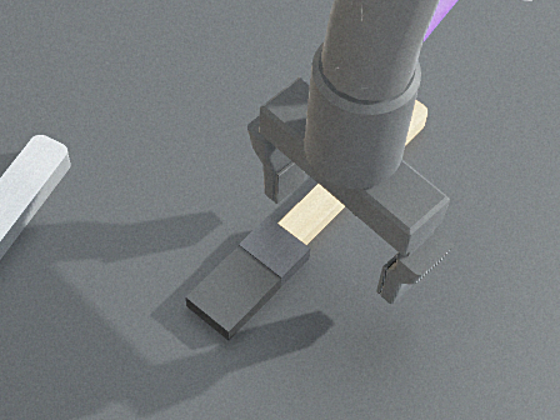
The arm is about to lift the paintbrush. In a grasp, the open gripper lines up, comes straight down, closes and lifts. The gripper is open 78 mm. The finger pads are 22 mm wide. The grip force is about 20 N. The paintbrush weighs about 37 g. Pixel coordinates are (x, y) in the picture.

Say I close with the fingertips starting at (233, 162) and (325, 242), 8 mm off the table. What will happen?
It's held firmly, and lifts cleanly.
